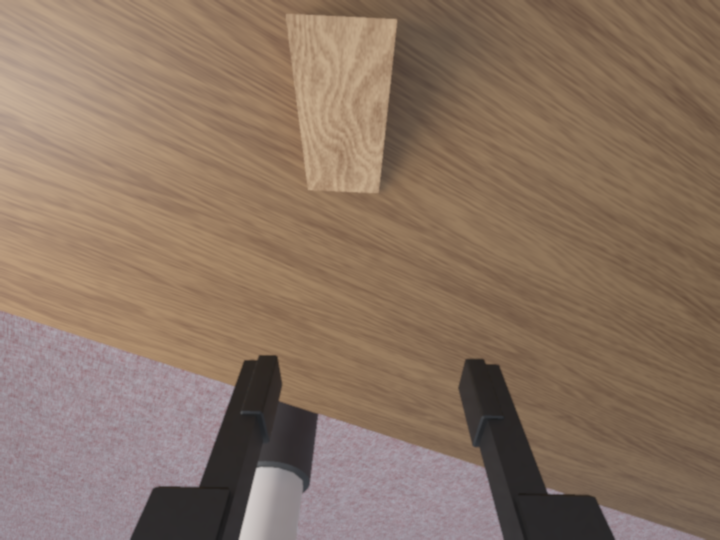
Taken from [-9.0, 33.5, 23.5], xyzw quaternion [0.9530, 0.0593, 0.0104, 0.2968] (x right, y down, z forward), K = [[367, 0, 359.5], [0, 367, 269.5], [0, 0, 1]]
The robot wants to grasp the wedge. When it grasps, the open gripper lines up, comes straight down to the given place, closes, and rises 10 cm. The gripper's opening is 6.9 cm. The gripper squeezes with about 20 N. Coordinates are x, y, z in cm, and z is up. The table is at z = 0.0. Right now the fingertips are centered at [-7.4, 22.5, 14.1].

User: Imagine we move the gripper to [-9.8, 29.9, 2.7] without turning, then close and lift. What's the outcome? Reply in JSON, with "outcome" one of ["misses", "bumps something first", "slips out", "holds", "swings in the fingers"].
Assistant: {"outcome": "holds"}
